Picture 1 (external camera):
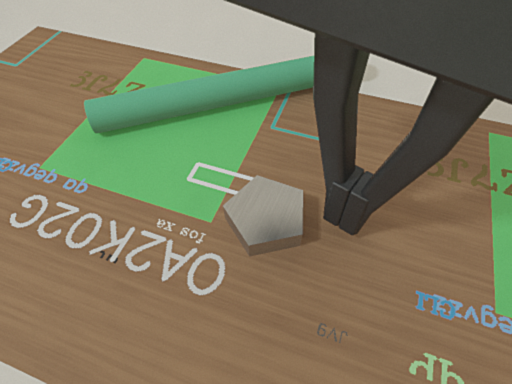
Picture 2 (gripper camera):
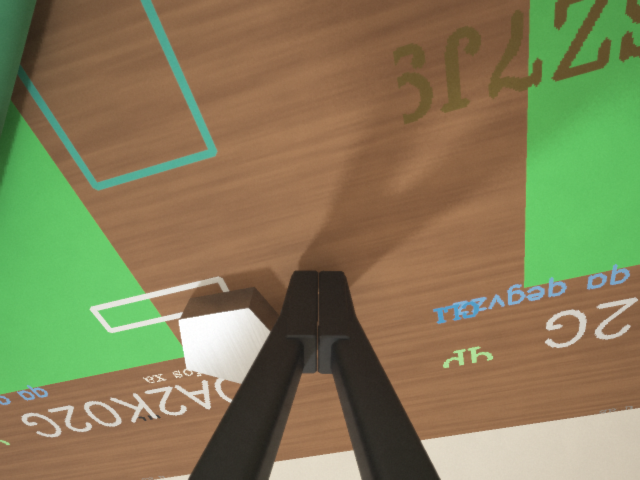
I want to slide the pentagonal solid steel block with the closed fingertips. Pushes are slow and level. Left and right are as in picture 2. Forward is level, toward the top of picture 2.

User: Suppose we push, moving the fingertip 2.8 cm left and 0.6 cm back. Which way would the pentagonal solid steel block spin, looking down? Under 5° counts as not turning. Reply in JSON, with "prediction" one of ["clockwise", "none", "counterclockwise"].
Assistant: {"prediction": "counterclockwise"}

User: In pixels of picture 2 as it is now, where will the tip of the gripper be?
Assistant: (244, 300)
